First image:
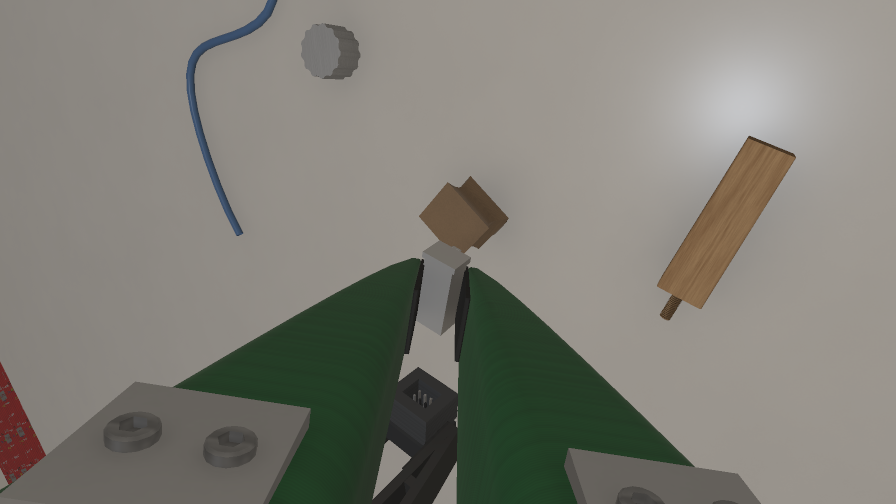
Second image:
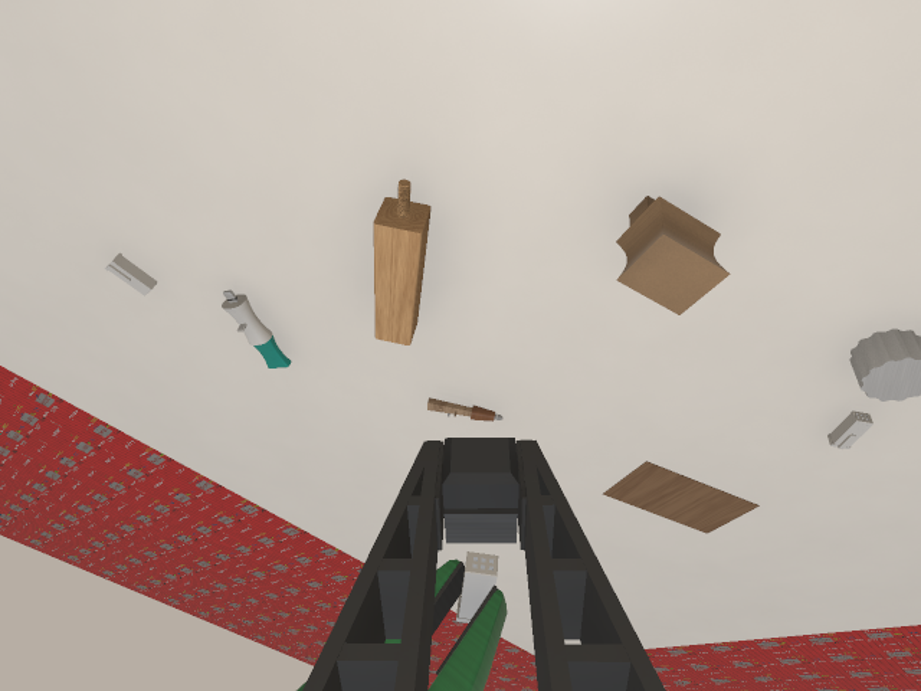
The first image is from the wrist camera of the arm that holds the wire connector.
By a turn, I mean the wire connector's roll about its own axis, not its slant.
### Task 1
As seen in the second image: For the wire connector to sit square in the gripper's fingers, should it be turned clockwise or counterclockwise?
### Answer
Clockwise
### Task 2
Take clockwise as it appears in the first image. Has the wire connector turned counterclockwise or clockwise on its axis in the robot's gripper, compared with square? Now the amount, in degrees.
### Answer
Clockwise, 32 degrees
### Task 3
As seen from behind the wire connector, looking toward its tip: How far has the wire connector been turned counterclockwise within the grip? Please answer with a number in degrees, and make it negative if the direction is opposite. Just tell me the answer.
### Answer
-32
